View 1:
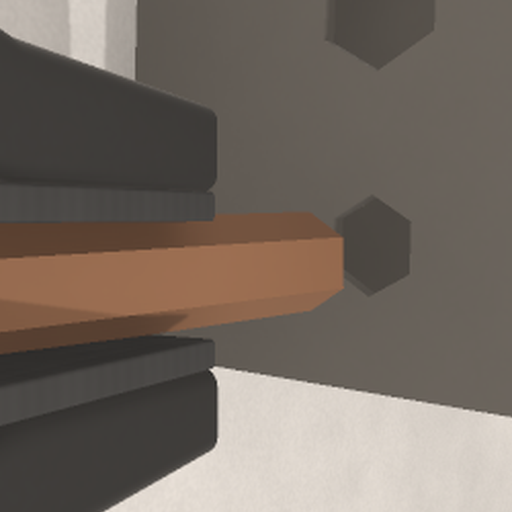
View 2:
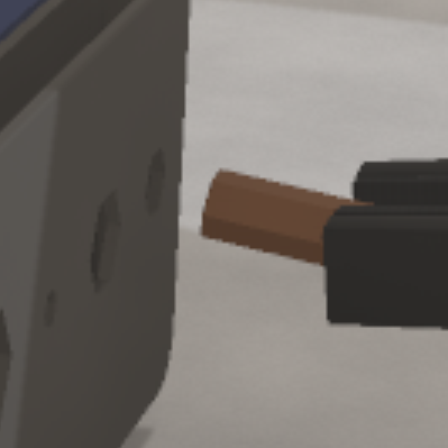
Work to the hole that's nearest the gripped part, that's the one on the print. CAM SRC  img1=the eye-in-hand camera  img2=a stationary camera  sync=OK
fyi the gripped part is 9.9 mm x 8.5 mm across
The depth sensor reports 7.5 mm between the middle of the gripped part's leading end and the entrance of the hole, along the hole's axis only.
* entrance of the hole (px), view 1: (370, 245)
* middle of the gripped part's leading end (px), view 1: (311, 261)
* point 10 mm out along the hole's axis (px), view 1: (318, 248)
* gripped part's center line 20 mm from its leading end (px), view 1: (151, 275)
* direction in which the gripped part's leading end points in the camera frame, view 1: [0.69, -0.03, 0.73]
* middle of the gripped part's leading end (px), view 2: (209, 202)
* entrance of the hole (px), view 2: (155, 183)
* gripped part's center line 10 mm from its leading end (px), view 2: (279, 219)
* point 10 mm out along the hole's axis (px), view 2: (225, 191)
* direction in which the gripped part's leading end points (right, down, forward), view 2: [-0.92, -0.26, 0.28]
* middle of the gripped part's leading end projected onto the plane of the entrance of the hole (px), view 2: (157, 196)
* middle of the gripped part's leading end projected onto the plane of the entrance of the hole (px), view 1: (350, 258)
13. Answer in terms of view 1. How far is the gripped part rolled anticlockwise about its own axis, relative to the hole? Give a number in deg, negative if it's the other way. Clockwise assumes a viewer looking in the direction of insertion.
+2
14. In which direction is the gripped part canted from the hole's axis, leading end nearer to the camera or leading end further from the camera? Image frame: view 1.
nearer
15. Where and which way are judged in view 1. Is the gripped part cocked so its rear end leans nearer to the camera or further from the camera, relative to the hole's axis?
further
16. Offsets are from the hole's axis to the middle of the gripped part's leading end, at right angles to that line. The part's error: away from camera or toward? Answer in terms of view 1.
Away from the camera.
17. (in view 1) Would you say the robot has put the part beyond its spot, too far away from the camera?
Yes
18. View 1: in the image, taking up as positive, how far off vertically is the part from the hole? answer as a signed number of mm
-1 mm
